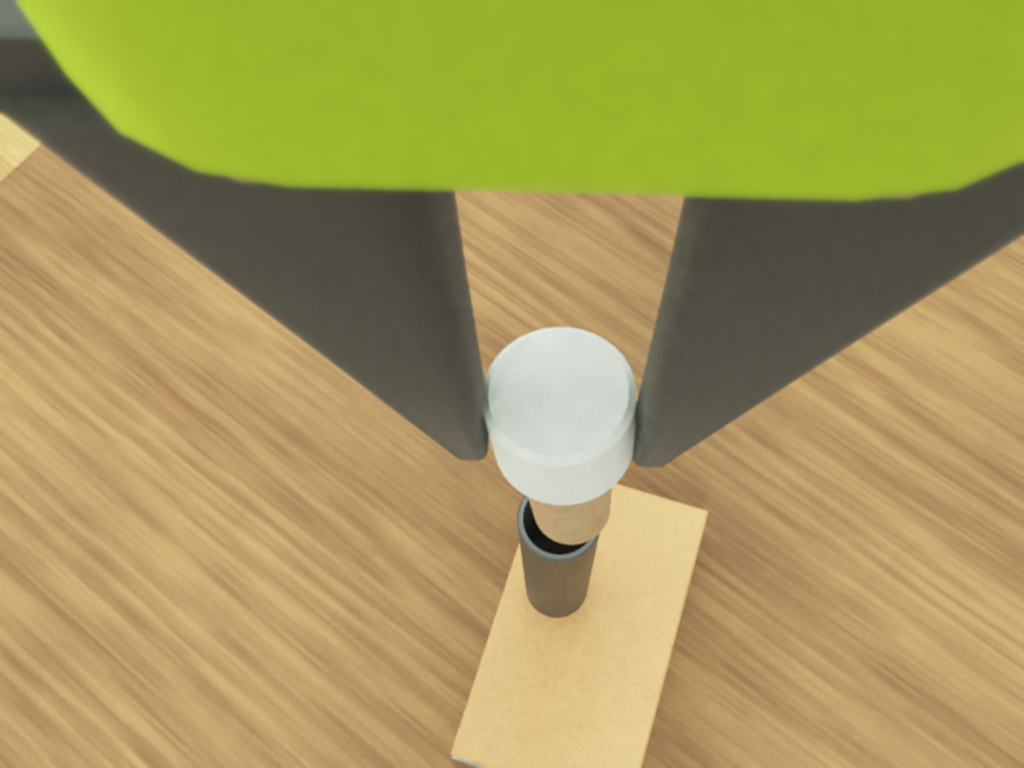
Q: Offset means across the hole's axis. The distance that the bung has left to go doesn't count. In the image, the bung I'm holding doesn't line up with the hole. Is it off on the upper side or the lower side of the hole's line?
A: lower

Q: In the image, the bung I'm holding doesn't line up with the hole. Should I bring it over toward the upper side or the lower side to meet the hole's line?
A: upper

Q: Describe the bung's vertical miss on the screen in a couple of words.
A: Too far down

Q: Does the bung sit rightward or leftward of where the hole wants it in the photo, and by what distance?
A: Rightward, 1.6 mm

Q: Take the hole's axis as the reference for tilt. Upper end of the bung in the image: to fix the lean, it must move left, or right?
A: right

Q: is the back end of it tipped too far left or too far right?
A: left

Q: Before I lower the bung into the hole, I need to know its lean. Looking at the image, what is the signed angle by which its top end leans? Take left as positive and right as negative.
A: 3.4°

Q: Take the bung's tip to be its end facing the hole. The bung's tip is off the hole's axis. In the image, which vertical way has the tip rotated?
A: Down

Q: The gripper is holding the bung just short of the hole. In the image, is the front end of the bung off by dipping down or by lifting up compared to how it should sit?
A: down

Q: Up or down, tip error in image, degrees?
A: Down 5.5°
